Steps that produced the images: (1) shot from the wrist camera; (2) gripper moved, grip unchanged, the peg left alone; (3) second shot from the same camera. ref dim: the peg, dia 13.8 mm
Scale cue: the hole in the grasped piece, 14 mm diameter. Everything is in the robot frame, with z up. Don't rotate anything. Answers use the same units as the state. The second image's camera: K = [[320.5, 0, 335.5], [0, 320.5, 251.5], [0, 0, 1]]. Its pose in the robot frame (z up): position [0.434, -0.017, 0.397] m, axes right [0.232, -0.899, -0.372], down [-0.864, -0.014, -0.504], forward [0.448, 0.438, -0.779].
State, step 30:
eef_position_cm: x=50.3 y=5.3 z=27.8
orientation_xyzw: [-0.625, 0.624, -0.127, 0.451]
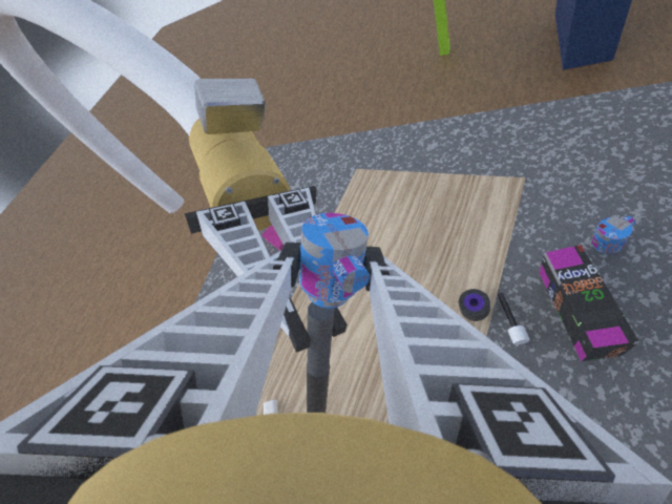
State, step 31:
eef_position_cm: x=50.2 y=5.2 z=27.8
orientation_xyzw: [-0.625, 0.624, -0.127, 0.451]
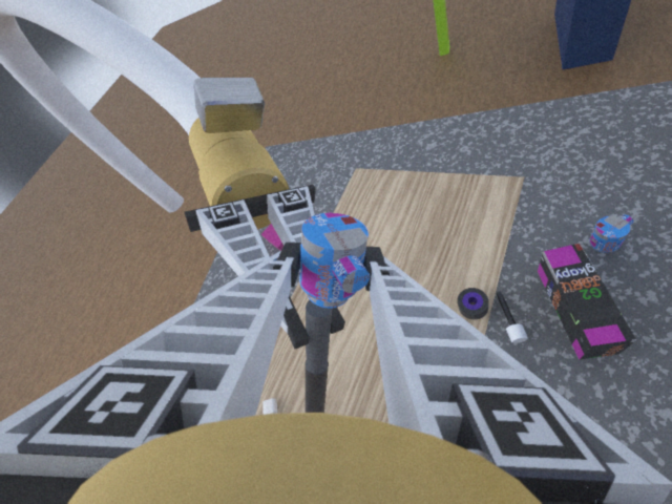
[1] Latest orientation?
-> [-0.625, 0.624, -0.127, 0.451]
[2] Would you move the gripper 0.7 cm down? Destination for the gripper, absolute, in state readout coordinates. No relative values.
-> x=50.2 y=5.2 z=27.1
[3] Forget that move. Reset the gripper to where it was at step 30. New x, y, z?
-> x=50.3 y=5.3 z=27.8
